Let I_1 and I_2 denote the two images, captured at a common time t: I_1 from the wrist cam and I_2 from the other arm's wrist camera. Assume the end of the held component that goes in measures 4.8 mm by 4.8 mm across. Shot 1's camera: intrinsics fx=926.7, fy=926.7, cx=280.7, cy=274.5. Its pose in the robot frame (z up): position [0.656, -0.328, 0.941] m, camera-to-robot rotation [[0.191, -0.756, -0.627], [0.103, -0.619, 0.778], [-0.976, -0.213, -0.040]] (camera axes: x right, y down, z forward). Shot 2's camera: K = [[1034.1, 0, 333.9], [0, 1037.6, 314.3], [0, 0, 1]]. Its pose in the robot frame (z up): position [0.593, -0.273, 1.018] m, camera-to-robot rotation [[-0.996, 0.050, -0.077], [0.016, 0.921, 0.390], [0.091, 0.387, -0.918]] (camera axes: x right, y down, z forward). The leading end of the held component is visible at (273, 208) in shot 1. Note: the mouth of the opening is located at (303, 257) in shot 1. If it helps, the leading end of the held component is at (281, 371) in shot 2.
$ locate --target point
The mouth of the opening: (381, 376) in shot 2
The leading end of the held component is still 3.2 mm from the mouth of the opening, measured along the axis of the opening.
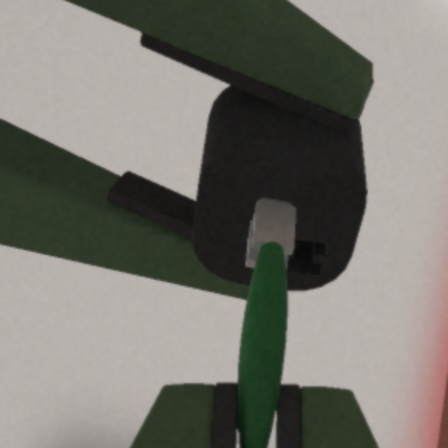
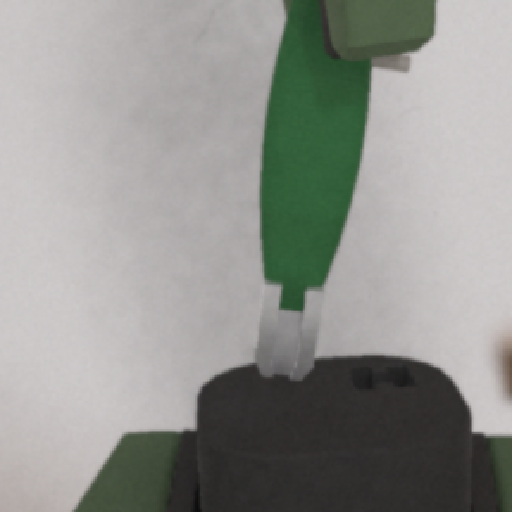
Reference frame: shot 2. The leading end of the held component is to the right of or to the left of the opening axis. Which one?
left

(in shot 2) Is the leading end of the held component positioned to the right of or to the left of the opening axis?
left

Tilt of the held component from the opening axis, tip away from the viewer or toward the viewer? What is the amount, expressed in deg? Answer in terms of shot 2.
toward, 1 deg

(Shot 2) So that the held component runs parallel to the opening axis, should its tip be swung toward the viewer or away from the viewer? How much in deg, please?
away, 1 deg

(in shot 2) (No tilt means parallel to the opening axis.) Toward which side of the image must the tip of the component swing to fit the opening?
Right

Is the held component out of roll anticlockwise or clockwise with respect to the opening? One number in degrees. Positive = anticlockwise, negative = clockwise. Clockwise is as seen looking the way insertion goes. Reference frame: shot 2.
-3

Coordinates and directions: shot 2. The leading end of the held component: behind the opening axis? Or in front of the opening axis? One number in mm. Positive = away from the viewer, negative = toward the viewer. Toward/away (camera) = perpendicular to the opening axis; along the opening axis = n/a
-6.5
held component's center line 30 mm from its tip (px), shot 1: (256, 416)
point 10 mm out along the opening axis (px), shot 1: (304, 307)
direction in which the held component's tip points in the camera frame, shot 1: [0.05, -0.75, 0.66]
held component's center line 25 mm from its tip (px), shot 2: (323, 70)
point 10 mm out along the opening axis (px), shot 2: (380, 270)
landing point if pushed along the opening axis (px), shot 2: (283, 407)
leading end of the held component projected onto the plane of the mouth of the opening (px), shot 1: (273, 193)
